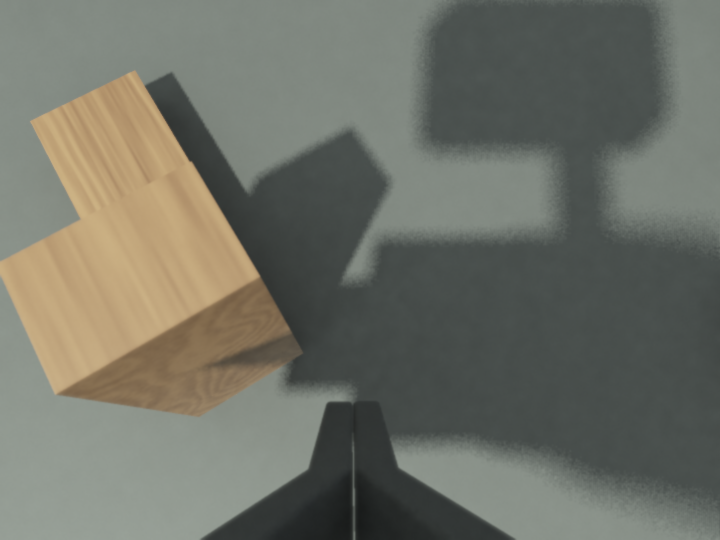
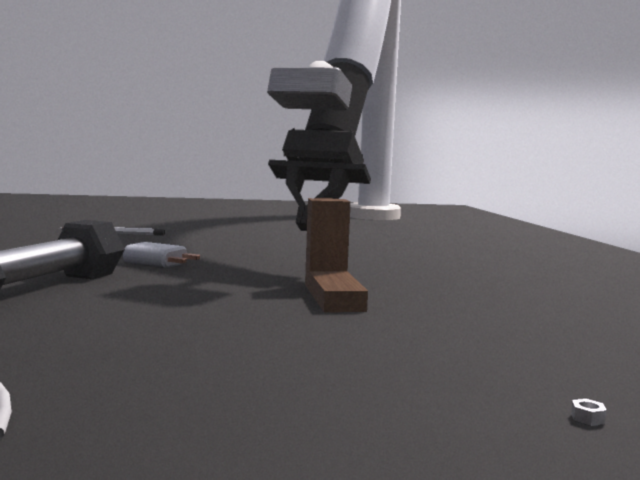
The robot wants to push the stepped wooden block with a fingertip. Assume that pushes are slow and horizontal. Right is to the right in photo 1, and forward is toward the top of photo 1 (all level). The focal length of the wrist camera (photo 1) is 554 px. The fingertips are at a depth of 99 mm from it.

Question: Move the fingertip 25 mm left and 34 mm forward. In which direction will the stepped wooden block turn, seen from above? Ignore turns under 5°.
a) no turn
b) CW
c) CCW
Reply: c
